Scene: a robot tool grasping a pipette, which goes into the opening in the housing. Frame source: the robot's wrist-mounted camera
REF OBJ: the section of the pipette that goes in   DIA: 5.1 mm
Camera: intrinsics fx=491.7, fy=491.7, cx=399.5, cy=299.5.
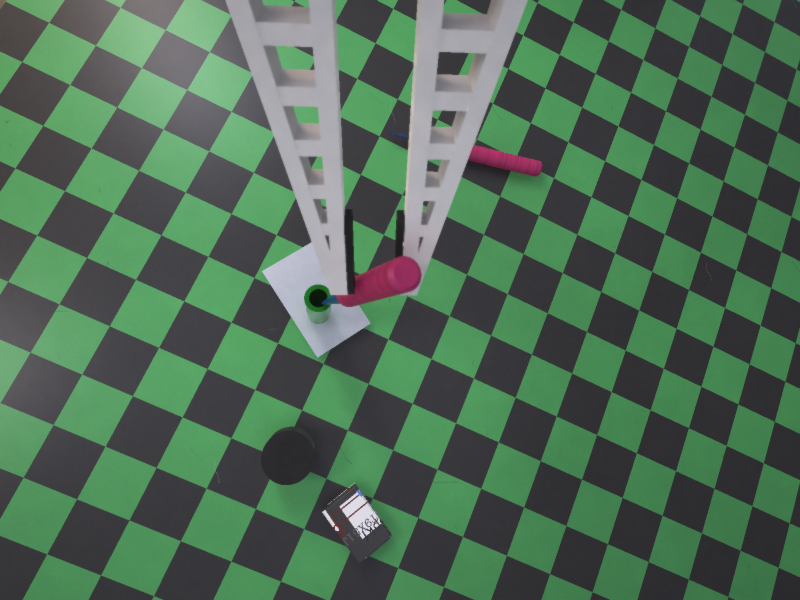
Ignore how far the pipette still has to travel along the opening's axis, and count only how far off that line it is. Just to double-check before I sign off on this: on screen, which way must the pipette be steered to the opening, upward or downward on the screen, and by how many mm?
Upward, 1.9 mm

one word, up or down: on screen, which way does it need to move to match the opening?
up

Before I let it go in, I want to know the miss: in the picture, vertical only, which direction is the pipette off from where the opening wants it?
Down

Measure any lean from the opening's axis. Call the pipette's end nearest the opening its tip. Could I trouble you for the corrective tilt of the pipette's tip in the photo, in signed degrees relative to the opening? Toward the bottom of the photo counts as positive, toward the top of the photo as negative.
+2.8°

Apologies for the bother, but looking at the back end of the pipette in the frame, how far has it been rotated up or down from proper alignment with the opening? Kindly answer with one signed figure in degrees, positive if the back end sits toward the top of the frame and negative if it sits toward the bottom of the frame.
-2.8°

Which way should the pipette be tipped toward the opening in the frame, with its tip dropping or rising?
dropping

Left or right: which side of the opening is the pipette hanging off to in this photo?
right

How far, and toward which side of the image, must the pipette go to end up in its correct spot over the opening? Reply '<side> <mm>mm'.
left 1.6mm

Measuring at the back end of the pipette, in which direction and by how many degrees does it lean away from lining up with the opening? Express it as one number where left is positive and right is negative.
-12.6°

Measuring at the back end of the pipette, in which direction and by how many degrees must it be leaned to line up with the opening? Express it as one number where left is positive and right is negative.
+12.6°

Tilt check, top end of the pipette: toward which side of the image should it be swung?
Left
